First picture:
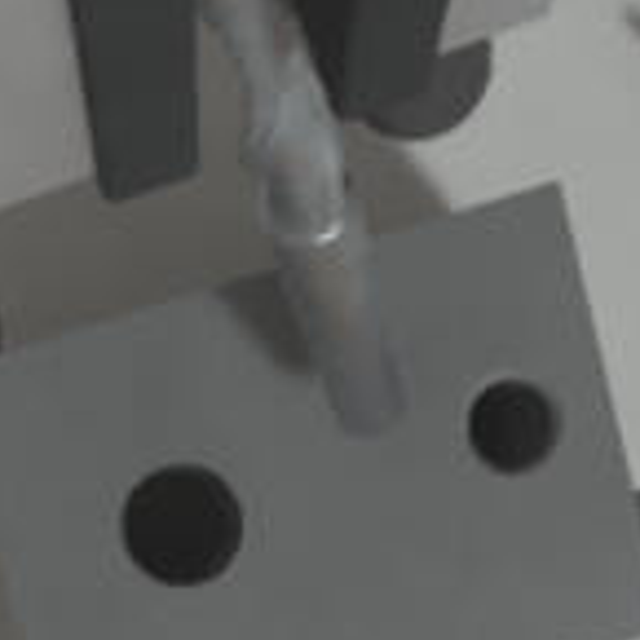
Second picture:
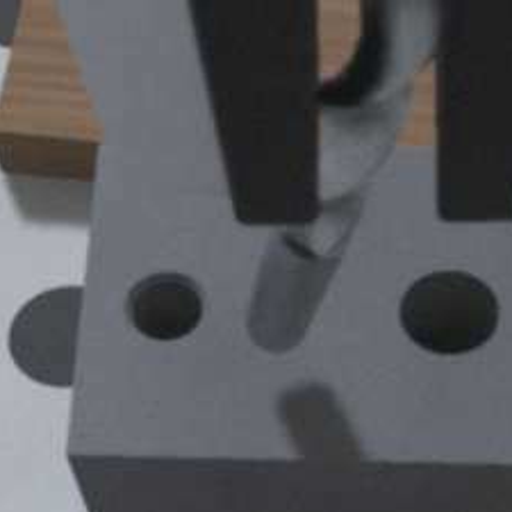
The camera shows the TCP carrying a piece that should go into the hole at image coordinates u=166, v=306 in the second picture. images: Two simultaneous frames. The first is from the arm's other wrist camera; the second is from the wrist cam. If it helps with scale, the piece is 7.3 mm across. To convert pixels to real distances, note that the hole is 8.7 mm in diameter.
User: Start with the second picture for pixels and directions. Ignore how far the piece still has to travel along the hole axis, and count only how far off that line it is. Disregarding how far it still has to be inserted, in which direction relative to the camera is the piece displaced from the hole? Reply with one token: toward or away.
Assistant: toward
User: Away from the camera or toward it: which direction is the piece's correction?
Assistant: Away from the camera.
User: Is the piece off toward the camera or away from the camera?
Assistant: toward the camera
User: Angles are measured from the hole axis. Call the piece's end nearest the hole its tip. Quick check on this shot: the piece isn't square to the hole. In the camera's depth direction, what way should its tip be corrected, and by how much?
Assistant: Toward the camera, 25°
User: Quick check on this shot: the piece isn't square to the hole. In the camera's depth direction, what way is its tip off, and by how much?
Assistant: Away from the camera, 25°
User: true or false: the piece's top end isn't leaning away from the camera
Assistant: true
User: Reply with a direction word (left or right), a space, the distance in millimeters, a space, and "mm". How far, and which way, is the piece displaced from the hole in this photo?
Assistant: right 12.5 mm
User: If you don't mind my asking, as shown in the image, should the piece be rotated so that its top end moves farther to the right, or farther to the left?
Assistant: Its top end should move 5° farther to the left.
